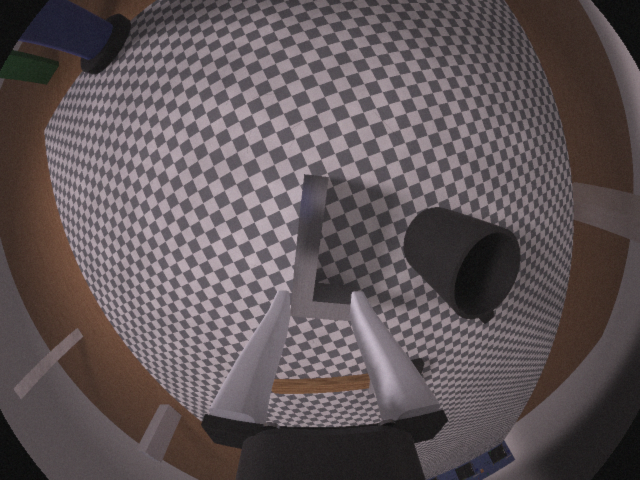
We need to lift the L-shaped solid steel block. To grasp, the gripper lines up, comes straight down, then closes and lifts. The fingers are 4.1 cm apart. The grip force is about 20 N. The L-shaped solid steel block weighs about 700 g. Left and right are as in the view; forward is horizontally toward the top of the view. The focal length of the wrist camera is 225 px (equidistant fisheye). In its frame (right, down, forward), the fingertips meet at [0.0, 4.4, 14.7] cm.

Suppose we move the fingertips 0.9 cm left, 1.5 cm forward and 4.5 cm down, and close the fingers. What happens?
It's held firmly, and lifts cleanly.

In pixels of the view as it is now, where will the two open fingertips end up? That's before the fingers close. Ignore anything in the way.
[283, 260] and [332, 261]

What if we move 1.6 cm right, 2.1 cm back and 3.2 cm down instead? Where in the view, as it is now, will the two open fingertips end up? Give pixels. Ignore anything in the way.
[314, 305] and [362, 304]

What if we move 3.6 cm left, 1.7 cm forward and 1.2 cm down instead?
[241, 273] and [298, 275]

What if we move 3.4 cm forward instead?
[287, 257] and [353, 258]

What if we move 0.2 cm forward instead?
[289, 301] and [350, 301]

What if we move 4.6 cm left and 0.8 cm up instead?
[222, 308] and [281, 312]

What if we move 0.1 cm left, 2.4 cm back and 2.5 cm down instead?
[293, 313] and [343, 313]

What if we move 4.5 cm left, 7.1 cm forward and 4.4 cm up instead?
[172, 211] and [259, 210]
